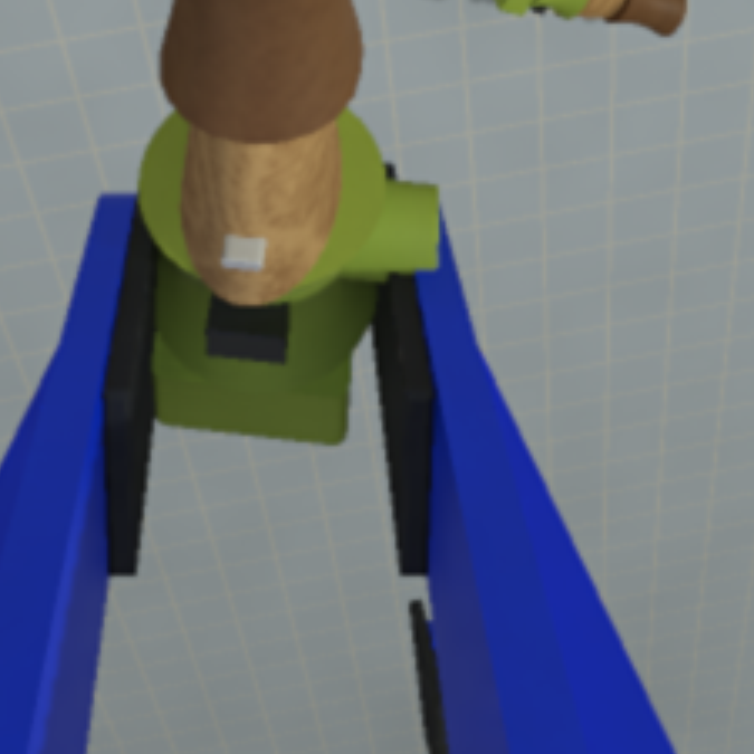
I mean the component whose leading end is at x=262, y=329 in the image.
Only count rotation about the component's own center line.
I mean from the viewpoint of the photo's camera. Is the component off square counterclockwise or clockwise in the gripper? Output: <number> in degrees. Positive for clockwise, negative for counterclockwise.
+7
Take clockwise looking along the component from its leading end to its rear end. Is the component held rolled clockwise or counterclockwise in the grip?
Counterclockwise
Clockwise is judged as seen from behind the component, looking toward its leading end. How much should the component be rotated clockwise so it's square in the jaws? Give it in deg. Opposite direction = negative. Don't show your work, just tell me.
-7
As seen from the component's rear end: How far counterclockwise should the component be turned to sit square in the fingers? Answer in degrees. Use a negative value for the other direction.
+7
